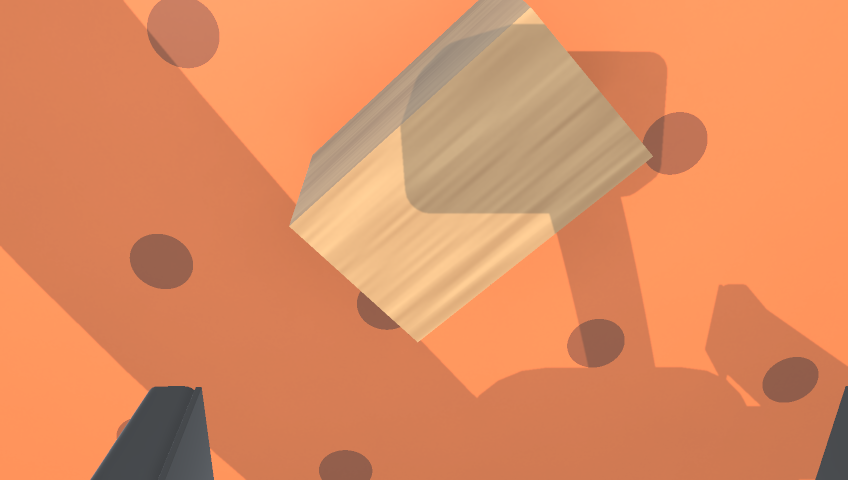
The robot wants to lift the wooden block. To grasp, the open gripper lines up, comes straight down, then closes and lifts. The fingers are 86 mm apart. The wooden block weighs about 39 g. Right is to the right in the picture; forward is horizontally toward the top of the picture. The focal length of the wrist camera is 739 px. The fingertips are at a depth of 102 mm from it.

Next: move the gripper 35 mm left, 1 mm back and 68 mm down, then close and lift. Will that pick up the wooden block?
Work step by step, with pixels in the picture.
Open fingertips: (122, 237) and (513, 239)
Their height above the table: 5 mm
Way in: clear.
The fingers overlap it by 32 mm from their tips.
They only catch its edge, so the first finger pushes it aside.
Answer: No.
